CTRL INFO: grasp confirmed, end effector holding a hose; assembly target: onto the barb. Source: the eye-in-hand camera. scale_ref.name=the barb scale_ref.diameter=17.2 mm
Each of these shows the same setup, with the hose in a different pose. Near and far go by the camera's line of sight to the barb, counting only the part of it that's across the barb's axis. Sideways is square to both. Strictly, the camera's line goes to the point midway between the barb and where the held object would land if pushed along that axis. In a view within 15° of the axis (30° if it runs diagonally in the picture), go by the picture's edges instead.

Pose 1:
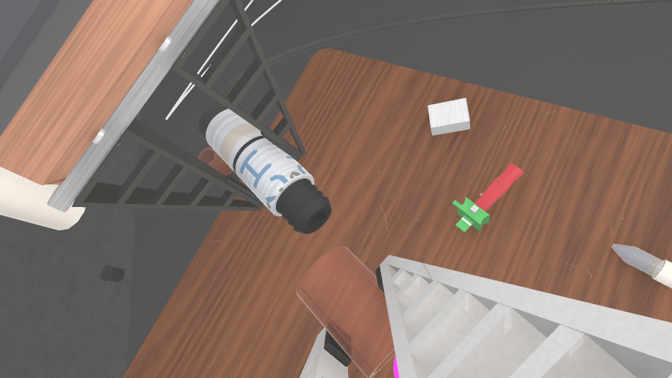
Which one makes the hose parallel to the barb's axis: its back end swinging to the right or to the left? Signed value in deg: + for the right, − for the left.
0.0

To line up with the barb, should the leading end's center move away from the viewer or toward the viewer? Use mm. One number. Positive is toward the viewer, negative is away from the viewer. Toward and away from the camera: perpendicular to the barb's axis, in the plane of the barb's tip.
-7.4
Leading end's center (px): (322, 270)
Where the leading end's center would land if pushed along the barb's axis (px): (289, 235)

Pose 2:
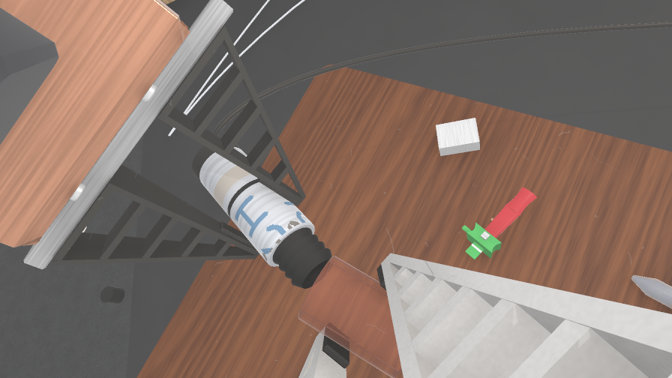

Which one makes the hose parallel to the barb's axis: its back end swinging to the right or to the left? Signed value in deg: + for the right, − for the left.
-17.1

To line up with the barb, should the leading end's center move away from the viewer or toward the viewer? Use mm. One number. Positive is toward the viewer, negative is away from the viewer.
-6.3
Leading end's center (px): (316, 286)
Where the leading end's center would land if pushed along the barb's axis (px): (306, 275)

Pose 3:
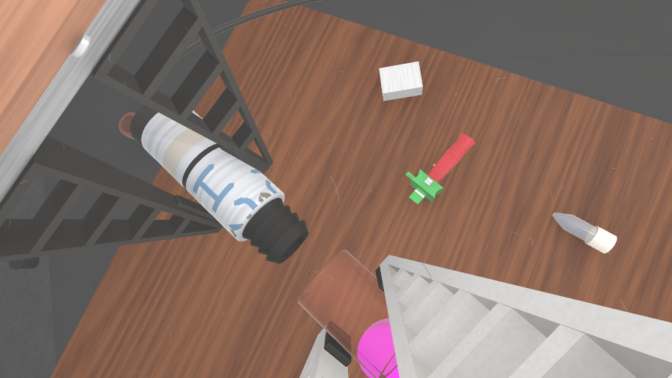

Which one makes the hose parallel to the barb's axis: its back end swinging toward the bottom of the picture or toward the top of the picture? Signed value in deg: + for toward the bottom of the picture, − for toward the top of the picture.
0.0

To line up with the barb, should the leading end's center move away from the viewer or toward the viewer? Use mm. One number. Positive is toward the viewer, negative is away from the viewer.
4.7
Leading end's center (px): (321, 275)
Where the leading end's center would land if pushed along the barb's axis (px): (295, 250)

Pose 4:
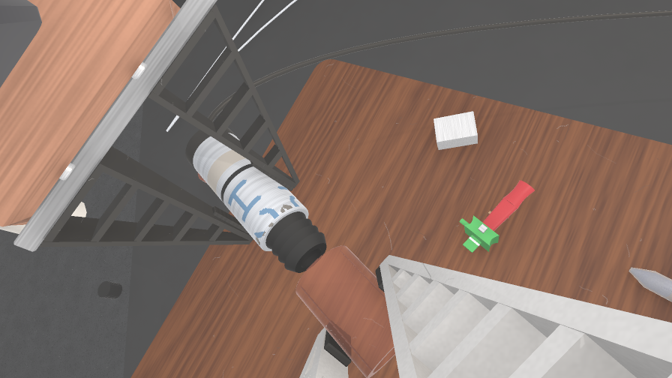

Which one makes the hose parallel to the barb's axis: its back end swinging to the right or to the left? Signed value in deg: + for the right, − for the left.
0.0

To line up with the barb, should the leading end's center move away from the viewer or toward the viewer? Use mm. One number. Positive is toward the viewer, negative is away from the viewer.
0.0
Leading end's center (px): (322, 270)
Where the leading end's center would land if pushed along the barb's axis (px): (311, 258)

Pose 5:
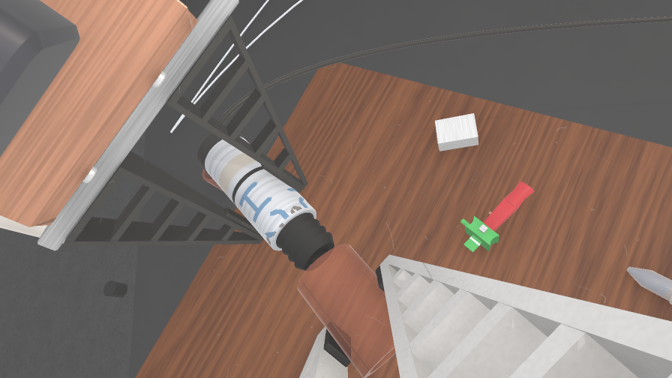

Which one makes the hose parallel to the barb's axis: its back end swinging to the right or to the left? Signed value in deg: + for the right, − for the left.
3.3

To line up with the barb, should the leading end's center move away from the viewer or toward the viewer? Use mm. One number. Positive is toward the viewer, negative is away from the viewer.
-6.1
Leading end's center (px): (324, 267)
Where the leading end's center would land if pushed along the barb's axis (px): (312, 254)

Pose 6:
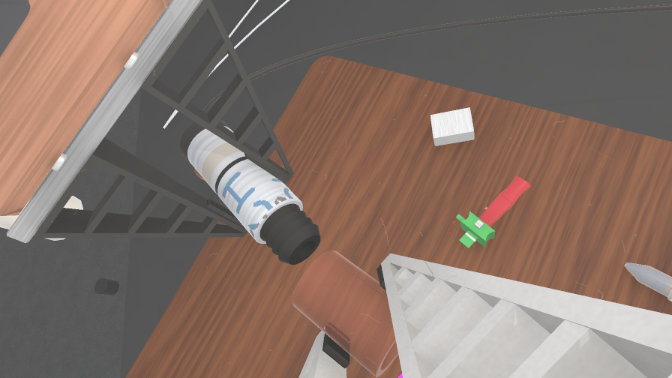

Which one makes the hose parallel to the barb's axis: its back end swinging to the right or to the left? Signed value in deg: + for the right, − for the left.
-9.3

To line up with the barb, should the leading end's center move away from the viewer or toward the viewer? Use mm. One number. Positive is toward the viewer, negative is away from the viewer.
2.5
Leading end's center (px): (315, 278)
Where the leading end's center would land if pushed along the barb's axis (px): (299, 259)

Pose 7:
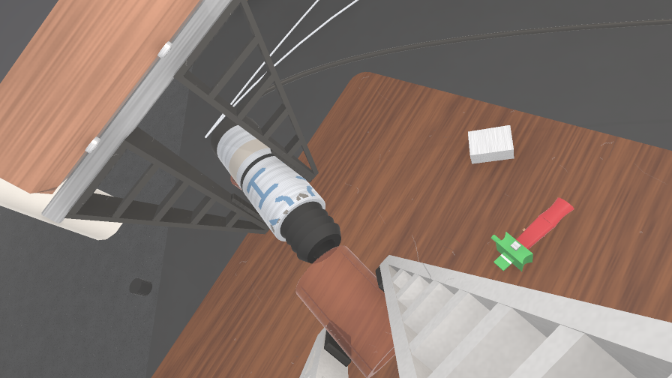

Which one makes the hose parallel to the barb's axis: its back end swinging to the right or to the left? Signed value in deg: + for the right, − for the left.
-4.2

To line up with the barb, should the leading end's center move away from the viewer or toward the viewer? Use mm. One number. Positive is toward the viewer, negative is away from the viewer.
3.4
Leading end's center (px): (322, 270)
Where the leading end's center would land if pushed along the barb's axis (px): (315, 262)
